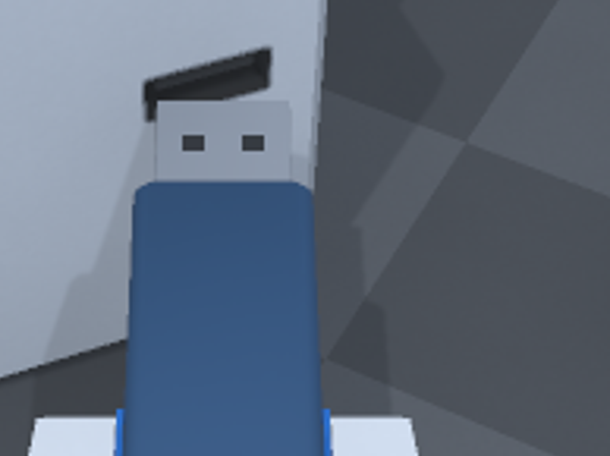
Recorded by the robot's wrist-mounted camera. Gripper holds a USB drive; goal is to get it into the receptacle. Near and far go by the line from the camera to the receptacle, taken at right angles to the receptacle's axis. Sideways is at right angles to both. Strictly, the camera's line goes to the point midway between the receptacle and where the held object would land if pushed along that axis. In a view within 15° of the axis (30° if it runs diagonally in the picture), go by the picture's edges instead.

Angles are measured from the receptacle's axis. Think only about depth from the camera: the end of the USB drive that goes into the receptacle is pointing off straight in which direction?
Away from the camera
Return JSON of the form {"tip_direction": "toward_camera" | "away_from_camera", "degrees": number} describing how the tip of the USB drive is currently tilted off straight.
{"tip_direction": "away_from_camera", "degrees": 9.4}
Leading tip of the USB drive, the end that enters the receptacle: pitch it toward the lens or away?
Toward the lens
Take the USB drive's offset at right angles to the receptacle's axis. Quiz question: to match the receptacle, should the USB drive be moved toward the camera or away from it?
Toward it
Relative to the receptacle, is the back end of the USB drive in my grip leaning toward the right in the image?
No
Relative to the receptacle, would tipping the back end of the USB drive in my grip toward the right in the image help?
Yes
